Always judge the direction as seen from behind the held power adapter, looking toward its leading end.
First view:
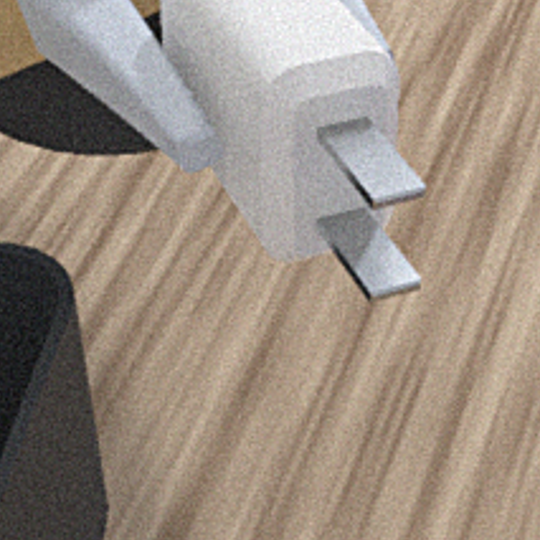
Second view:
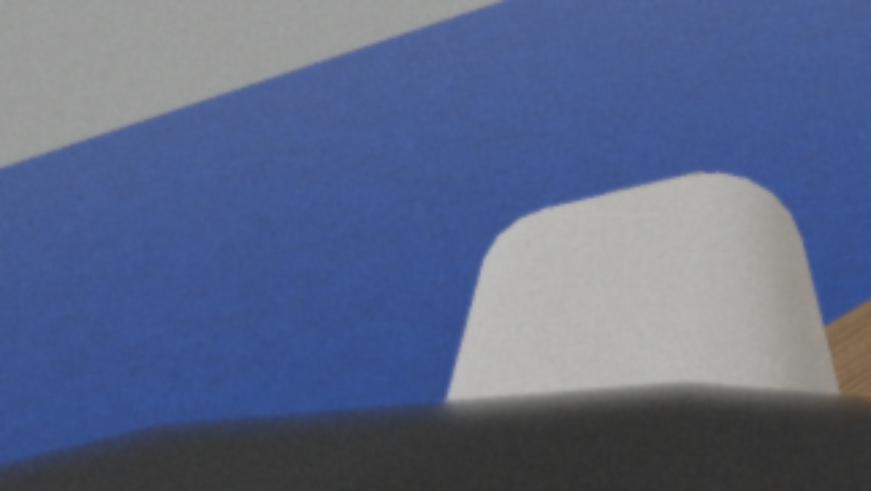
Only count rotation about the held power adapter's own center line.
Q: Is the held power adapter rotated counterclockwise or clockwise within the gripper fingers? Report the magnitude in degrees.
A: counterclockwise, 13.9°
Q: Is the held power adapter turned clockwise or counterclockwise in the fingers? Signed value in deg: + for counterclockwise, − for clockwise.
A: 13.9
